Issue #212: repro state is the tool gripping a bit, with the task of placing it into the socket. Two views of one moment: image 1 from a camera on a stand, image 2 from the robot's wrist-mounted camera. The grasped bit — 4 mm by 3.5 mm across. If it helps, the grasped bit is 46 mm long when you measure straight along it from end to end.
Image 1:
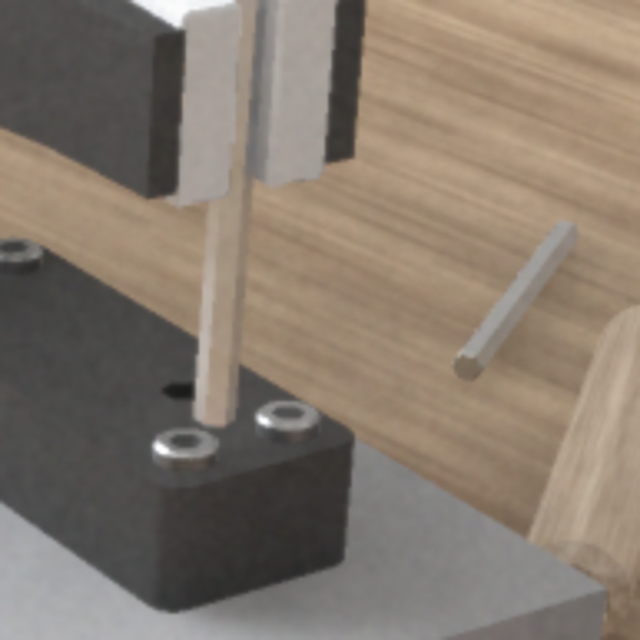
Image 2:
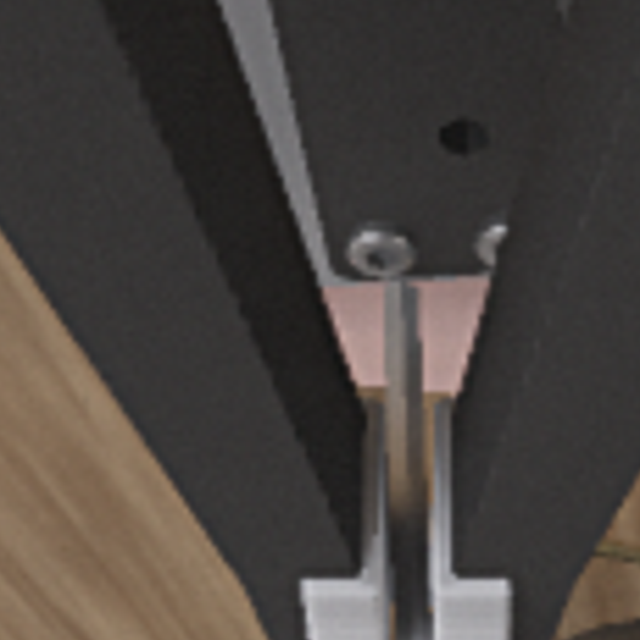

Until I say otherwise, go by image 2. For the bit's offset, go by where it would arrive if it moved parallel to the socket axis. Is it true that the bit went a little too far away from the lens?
Yes
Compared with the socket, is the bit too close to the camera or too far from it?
Too far
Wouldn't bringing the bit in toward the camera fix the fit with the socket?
Yes
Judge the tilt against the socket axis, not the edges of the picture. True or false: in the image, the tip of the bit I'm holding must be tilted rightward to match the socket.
True
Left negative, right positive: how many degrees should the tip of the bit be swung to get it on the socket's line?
2°
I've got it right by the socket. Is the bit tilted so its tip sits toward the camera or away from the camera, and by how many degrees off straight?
Tip away from the camera, 2°
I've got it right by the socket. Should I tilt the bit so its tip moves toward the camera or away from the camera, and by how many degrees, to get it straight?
Tip toward the camera, 2°
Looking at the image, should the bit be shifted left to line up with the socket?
No
